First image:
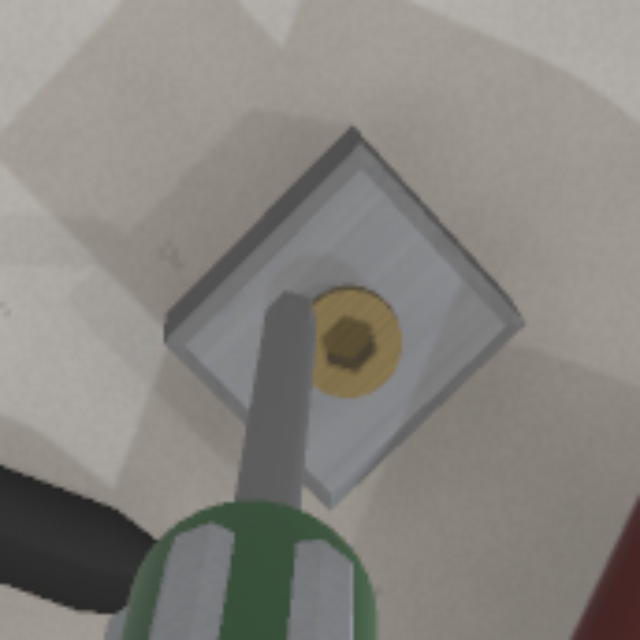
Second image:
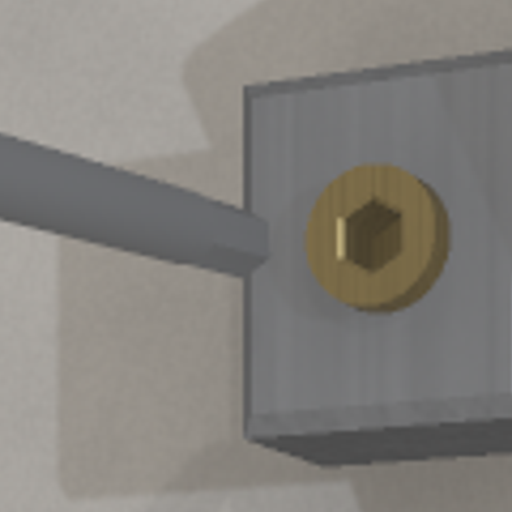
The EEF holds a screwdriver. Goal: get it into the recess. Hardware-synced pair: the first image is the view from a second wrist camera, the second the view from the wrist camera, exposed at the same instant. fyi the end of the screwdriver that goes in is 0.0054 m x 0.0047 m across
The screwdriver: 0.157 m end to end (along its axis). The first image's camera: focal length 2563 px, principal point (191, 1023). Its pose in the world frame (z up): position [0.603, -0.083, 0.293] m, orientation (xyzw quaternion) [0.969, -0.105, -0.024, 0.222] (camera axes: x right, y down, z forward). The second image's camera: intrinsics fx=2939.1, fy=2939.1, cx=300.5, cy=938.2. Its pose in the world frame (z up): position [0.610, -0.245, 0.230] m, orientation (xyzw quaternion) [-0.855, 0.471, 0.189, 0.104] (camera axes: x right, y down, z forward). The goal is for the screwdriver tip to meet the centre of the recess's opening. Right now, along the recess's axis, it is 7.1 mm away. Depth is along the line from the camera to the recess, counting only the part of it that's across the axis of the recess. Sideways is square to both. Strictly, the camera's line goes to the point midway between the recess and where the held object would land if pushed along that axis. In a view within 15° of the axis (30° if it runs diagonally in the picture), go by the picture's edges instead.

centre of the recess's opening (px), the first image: (349, 344)
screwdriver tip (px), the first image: (291, 315)
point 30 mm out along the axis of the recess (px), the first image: (366, 407)
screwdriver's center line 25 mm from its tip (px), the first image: (283, 383)
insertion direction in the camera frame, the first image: [0.00, -0.44, 0.90]
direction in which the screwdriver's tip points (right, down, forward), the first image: [0.07, -0.49, 0.87]
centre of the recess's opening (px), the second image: (369, 234)
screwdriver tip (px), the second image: (243, 243)
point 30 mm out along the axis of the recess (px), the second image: (194, 139)
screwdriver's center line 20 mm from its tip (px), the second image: (119, 209)
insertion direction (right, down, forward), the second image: [0.42, 0.00, 0.91]
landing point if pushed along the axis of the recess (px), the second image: (283, 263)
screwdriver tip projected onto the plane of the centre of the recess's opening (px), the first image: (289, 303)
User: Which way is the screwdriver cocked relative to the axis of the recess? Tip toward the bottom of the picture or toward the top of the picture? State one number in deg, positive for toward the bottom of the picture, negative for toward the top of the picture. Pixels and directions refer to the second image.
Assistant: -5
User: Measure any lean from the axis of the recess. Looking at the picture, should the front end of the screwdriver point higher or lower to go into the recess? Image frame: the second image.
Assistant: lower
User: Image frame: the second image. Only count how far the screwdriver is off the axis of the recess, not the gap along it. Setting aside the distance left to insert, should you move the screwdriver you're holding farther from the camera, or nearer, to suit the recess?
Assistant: Nearer
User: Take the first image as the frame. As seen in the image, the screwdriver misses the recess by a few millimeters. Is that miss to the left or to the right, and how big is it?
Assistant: To the left, 6.3 mm
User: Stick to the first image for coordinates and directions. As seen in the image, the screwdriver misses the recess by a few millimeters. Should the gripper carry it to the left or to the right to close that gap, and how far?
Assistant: To the right, 6.3 mm
